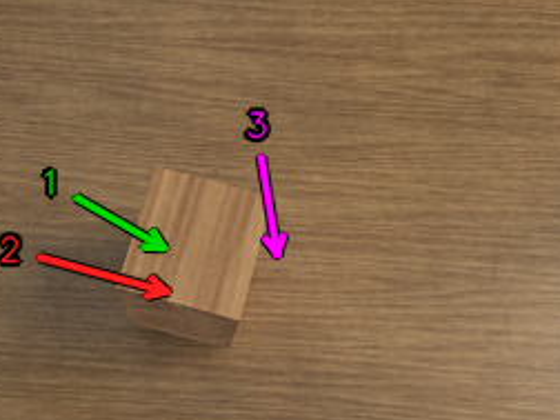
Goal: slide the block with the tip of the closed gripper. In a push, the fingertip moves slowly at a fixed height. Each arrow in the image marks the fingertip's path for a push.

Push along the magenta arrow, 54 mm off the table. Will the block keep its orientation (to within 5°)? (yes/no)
no
